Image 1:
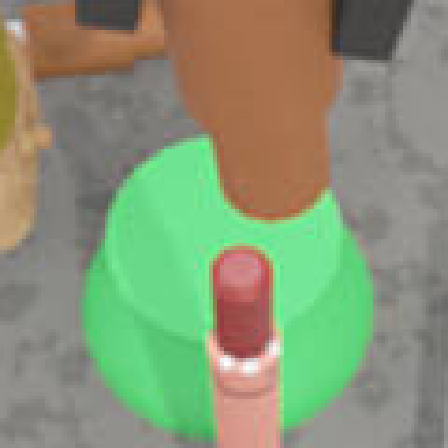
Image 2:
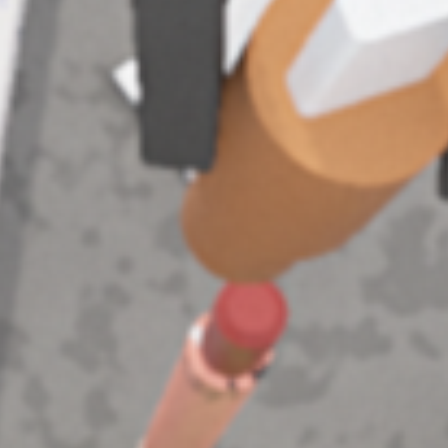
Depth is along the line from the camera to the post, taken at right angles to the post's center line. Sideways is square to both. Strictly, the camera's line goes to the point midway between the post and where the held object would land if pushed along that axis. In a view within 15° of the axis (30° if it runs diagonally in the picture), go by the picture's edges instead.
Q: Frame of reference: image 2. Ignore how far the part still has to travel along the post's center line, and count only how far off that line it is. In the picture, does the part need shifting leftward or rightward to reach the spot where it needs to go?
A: It needs shifting rightward.
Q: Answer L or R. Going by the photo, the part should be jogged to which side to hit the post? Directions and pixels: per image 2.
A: R
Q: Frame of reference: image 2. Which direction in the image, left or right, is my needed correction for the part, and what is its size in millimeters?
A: Right, 5.3 mm
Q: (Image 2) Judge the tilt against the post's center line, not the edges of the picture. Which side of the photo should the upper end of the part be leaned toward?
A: The left.
